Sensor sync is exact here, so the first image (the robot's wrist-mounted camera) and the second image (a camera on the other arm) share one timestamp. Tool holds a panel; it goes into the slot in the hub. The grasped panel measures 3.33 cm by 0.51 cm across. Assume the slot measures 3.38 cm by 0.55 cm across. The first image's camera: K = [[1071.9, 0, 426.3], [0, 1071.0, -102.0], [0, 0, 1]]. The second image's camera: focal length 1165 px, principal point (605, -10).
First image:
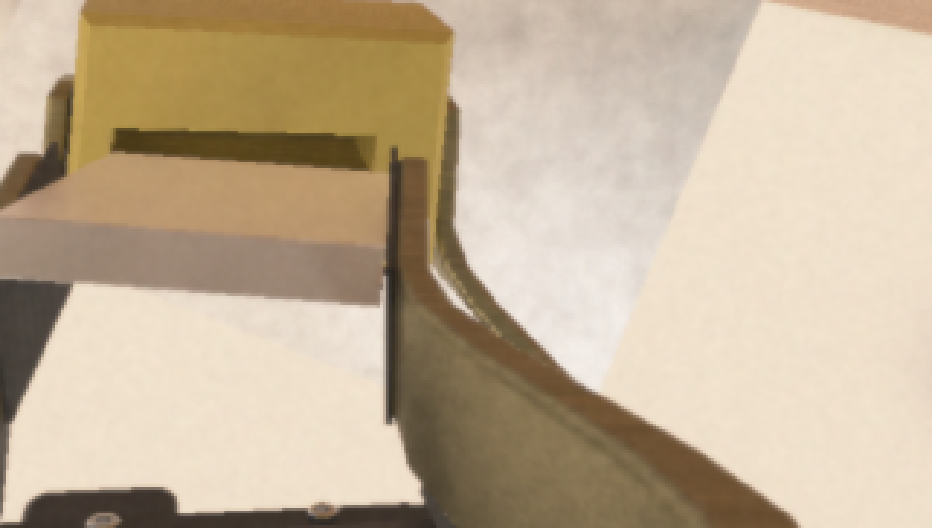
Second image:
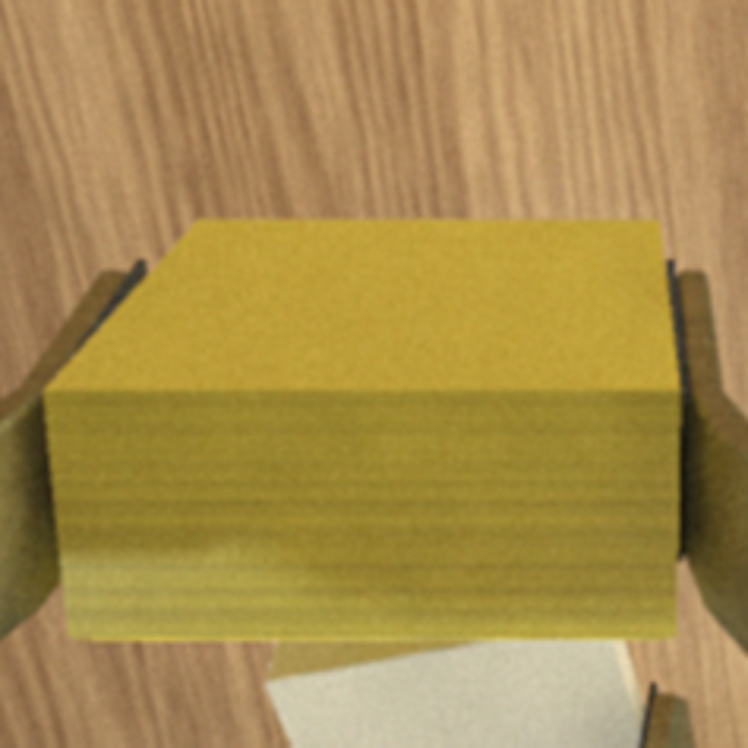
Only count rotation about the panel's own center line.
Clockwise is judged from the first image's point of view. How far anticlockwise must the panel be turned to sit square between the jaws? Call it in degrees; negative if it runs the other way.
4

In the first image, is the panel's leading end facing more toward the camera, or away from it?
Away

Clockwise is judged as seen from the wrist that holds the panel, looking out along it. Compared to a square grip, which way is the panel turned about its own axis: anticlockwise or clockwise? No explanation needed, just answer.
Clockwise
